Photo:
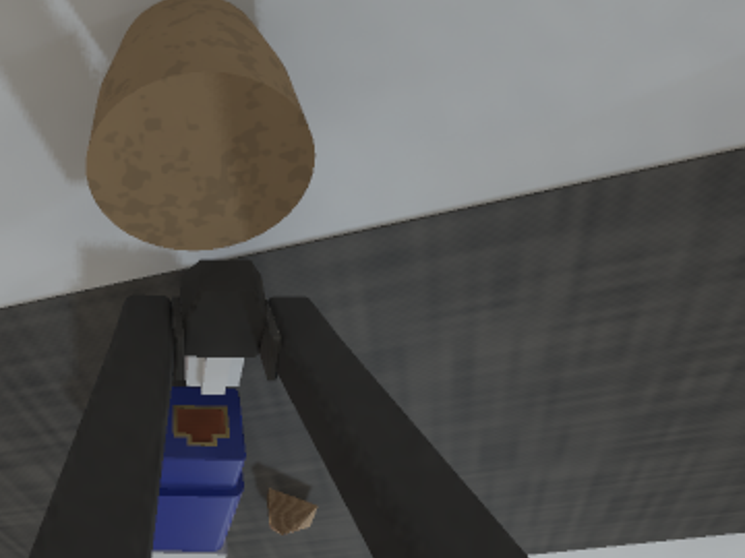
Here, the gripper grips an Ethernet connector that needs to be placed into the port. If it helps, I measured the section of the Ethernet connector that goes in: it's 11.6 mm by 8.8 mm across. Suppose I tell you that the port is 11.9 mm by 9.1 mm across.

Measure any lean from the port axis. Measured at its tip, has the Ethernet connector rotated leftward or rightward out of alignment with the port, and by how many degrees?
Rightward, 2°
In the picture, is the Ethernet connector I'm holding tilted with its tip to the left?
No
